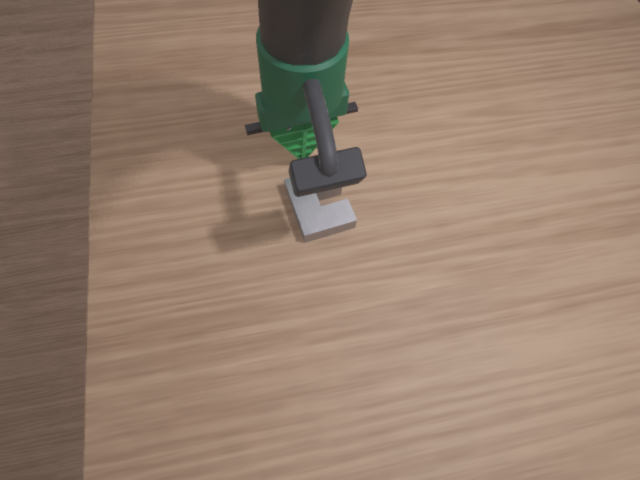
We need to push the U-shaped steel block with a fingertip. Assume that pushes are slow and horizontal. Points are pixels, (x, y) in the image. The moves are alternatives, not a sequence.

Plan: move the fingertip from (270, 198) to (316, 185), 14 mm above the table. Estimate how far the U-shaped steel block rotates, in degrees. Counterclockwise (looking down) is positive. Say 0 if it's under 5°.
-33

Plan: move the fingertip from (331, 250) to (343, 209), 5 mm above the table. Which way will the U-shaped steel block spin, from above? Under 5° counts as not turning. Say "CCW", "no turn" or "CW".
CCW

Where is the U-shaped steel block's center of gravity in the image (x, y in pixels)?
(317, 204)
